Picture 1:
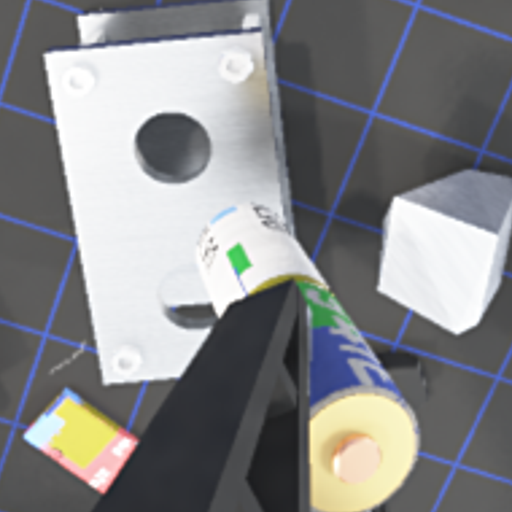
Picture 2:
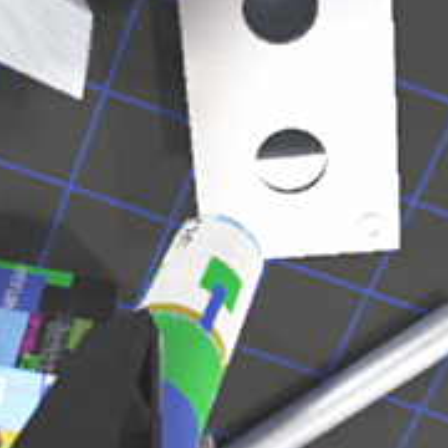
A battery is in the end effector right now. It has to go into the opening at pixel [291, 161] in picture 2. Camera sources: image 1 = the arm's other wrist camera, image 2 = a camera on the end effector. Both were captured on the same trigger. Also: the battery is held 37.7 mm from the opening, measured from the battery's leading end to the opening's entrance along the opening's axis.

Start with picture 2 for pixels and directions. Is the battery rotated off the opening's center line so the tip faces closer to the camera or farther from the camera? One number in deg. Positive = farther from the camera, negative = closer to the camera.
-1.4
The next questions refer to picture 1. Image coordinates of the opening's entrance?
(172, 148)
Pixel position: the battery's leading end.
(243, 248)
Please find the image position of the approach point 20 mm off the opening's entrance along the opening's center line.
(156, 195)
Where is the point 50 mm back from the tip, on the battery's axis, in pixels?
(354, 454)
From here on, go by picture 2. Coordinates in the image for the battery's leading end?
(219, 251)
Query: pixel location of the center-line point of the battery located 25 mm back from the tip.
(174, 350)
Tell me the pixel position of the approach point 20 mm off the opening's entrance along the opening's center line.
(303, 204)
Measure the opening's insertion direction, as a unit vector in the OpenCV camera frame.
[0.04, -0.26, 0.96]
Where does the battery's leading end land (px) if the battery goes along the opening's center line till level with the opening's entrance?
(213, 160)
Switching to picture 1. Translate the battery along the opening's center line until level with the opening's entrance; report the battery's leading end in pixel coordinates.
(255, 148)
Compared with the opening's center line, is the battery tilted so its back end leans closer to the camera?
yes
